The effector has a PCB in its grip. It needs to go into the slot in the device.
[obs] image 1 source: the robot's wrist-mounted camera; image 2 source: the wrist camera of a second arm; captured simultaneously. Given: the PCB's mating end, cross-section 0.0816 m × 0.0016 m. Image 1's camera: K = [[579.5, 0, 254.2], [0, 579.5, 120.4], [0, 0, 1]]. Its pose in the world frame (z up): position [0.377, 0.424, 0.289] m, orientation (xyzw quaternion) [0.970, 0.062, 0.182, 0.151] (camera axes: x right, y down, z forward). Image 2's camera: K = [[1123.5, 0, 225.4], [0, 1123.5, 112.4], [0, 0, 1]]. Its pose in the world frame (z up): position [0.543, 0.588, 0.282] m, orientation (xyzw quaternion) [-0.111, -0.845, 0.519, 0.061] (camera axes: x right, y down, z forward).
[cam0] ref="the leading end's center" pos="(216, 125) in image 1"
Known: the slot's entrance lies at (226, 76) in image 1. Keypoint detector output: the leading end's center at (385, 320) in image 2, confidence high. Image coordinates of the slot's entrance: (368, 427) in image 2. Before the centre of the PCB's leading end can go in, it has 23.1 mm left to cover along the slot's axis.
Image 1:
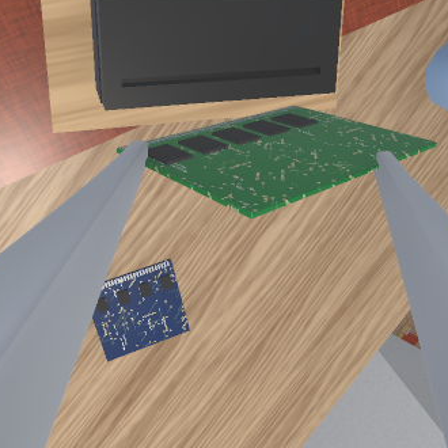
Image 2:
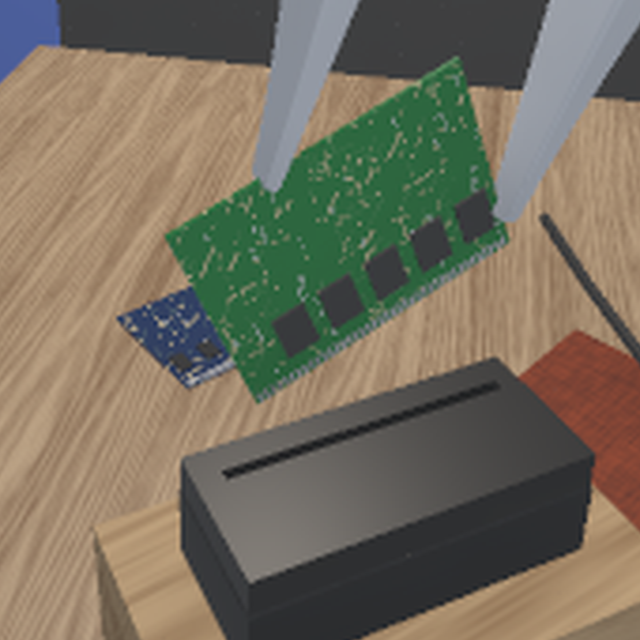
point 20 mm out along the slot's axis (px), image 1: (242, 89)
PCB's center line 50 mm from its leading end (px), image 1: (316, 160)
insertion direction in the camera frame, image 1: [-0.33, -0.32, 0.89]
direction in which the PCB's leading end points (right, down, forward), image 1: [-0.66, -0.20, 0.72]
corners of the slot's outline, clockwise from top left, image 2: (222, 470), (494, 380), (501, 388), (227, 479)
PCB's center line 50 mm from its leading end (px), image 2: (333, 193)
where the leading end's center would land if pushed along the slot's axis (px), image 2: (380, 388)
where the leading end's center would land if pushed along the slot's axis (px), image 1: (200, 107)

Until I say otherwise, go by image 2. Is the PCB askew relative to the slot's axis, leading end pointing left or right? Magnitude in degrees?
right, 17 deg

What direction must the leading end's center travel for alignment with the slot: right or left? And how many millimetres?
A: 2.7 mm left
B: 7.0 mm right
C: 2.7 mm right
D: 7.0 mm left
A

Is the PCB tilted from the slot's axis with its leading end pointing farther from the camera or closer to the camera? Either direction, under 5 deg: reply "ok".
farther

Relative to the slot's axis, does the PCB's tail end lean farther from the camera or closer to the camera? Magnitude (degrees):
closer, 15 deg

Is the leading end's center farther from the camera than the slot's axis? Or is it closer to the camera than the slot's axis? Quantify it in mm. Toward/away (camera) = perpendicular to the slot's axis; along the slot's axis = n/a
farther, 16.2 mm

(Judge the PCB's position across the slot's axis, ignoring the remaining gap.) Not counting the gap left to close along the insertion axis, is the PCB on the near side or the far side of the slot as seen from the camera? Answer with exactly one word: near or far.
far

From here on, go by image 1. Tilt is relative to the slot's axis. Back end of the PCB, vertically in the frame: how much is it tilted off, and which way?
3°, up
